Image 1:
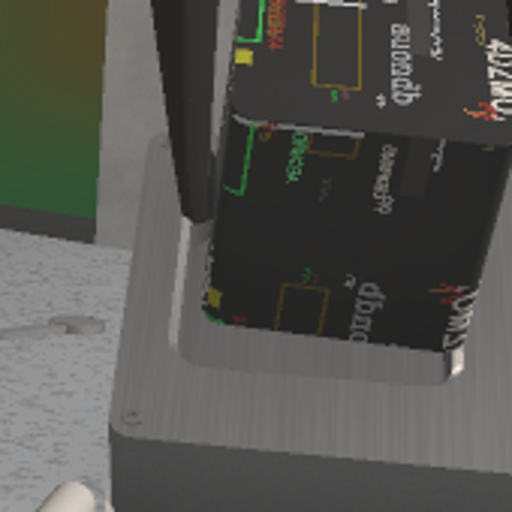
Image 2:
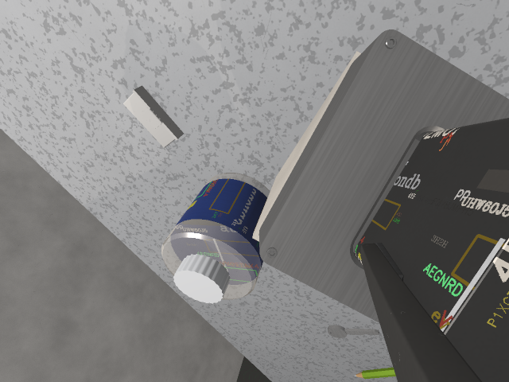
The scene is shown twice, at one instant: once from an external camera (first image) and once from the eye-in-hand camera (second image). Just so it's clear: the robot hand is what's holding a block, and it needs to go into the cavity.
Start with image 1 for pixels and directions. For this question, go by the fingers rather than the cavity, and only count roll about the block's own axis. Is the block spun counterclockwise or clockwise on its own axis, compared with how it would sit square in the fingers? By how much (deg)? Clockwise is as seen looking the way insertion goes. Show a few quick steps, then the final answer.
Across its leading end, its midline runs from (207, 239) to (459, 269)
Square in the fingers, that would run from (222, 284) to (437, 225)
So it's rolled about 32° clockwise
=> clockwise, 32°
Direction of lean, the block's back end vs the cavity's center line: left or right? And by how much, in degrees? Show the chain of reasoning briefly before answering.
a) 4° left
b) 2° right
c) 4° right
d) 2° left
Leading end at (331, 254)
50 mm back along its center line: (364, 90)
If it were straight, that would be at (346, 95)
The difference has a component of 17.8 px right
At about 4.61 px/mm, that's 17.8 / 4.61 = 3.9 mm
Its back end leans asin(3.9 / 50) = 4° that way, so its leading end points left
=> c
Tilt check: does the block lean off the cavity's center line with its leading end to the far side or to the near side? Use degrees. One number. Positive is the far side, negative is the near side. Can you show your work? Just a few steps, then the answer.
If it were straight, the block would be seen about 46° from end-on
It's seen about 49° from end-on
Its back end leans 49 - 46 = 3° to the far side, so its leading end points to the near side
=> -3
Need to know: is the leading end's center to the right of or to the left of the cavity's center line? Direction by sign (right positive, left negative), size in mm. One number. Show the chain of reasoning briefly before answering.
Leading end at (331, 254), cavity at (316, 275)
Gap along the axis ≈ 6.8 mm
Pushed straight in, it lands at (330, 274)
Its miss has a component of 13.6 px right
Scale that way ≈ 4.22 px/mm
Offset = 13.6 / 4.22 = 3.2 mm
=> 3.2
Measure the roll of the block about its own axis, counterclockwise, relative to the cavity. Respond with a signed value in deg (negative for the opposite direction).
0
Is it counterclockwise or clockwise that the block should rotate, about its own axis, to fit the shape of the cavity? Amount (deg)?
0°
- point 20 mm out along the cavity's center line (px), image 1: (321, 215)
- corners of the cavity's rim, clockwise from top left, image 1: (195, 181), (449, 196), (454, 382), (174, 358)
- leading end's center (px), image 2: (453, 228)
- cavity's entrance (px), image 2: (449, 226)
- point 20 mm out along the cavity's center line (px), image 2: (487, 240)
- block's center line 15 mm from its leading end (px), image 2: (479, 239)
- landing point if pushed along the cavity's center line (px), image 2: (441, 224)
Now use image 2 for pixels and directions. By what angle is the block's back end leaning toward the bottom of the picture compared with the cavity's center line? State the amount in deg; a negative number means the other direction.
2
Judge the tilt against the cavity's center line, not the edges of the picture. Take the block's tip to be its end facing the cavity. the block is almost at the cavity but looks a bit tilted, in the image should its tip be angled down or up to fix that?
its tip should be angled down.
